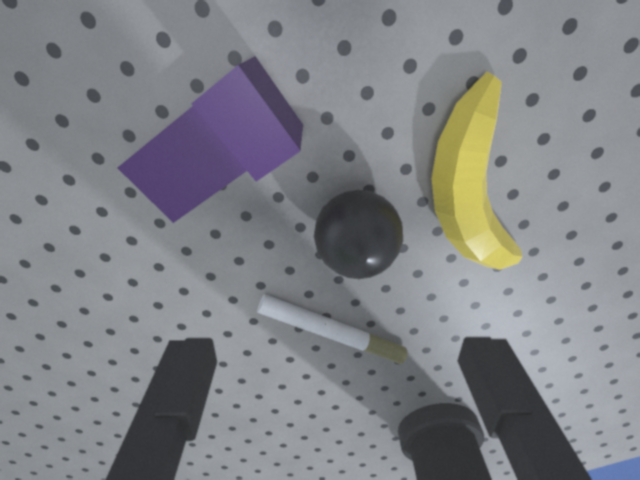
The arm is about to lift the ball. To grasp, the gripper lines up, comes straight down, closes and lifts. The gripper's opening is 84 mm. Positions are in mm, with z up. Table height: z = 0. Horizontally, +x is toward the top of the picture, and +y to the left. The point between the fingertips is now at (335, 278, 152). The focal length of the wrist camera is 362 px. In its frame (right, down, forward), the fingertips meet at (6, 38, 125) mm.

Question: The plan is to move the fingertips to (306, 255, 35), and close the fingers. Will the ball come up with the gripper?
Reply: Yes.

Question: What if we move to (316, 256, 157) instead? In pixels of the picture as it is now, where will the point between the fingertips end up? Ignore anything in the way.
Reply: (400, 396)

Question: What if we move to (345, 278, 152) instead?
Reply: (339, 327)
